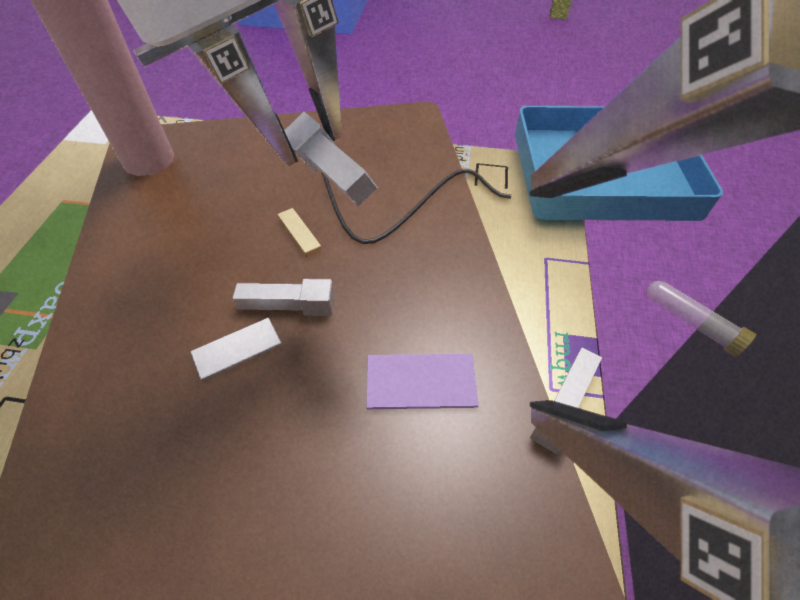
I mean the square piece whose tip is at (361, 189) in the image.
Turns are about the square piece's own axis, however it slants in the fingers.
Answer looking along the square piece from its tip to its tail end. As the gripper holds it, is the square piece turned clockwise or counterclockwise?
Counterclockwise

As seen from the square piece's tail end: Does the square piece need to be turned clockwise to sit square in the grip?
No

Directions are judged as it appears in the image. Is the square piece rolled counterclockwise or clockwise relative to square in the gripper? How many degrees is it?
Counterclockwise, 16 deg
